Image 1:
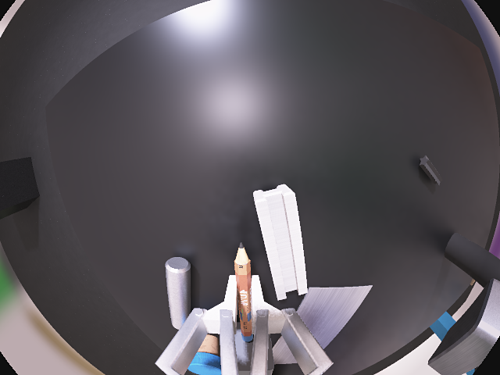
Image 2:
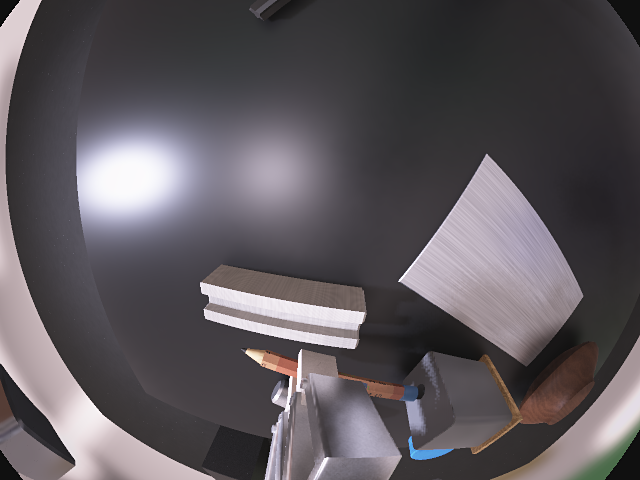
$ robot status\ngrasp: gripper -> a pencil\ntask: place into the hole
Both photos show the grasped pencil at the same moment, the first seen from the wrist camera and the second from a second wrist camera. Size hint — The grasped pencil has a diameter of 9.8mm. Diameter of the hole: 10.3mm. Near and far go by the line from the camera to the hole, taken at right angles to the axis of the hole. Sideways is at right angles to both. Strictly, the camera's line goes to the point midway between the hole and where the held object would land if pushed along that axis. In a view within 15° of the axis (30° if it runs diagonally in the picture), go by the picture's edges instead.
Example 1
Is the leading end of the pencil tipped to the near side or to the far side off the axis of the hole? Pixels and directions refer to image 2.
Near side

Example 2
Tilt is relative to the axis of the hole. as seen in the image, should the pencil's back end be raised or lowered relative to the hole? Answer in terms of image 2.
it should be raised.

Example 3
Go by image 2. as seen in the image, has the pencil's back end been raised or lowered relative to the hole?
it's been lowered.

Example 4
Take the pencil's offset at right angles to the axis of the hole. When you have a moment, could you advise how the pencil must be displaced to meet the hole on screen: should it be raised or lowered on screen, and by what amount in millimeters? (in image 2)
Raised, 2.0 mm

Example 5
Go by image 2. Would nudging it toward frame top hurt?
No

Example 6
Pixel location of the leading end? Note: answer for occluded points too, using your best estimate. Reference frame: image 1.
(247, 338)

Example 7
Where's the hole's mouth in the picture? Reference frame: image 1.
(249, 338)

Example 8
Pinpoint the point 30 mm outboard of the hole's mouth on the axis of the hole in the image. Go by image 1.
(249, 320)

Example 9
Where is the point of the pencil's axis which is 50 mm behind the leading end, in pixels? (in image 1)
(245, 304)

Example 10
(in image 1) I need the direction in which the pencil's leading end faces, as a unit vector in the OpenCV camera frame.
[0.04, 0.98, 0.21]

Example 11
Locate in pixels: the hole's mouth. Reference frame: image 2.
(419, 391)

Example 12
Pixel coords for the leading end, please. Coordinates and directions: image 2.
(414, 394)

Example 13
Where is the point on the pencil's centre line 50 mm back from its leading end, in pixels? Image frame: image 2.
(337, 380)

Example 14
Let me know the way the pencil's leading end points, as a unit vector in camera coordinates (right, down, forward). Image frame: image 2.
[0.95, 0.32, -0.02]

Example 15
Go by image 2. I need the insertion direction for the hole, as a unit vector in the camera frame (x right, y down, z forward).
[0.93, 0.36, -0.01]

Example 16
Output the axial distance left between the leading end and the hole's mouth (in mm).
3.0 mm

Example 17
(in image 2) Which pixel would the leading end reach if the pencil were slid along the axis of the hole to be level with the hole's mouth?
(418, 394)

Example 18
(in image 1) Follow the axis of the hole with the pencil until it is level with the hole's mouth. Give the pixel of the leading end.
(247, 339)
